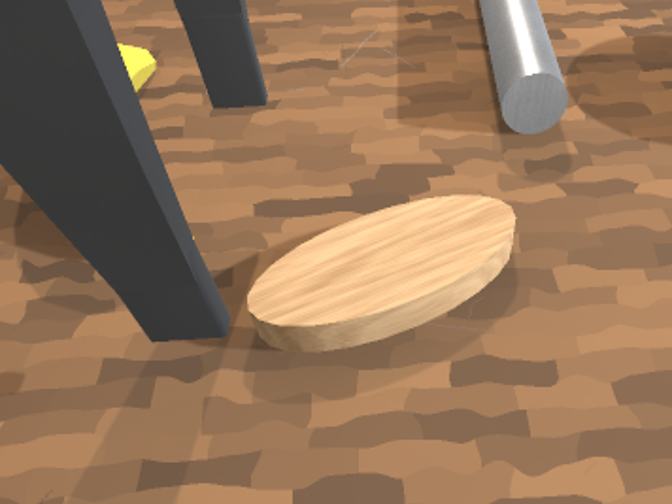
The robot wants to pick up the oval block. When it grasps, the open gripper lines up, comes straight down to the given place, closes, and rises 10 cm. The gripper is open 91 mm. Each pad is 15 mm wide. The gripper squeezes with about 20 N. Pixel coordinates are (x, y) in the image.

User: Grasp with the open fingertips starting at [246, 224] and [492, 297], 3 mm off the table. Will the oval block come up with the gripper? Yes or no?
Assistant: Yes
